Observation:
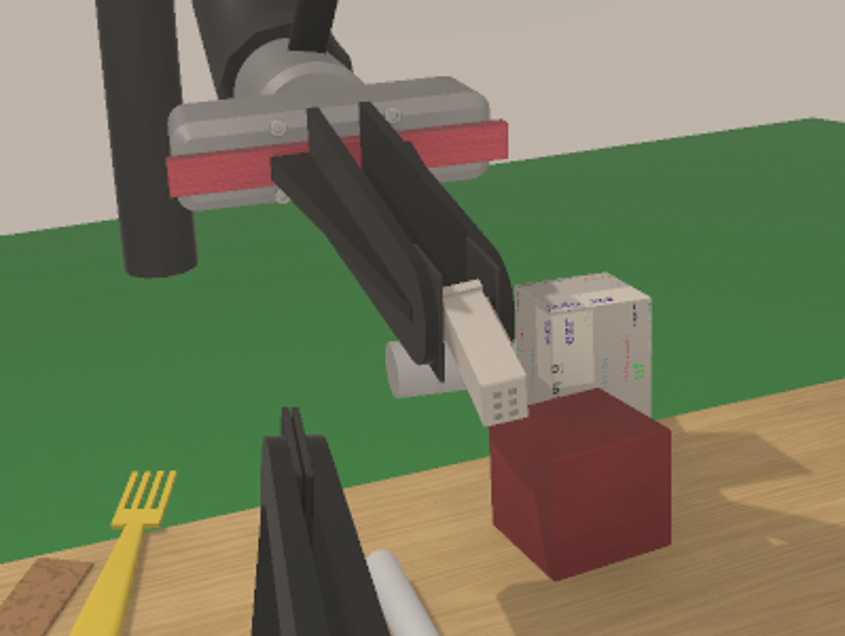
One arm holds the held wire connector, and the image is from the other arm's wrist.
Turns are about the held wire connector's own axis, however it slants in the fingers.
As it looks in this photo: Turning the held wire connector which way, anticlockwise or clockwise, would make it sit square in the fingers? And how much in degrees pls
8° clockwise
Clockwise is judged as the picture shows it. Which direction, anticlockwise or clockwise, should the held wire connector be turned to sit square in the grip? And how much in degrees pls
8° clockwise
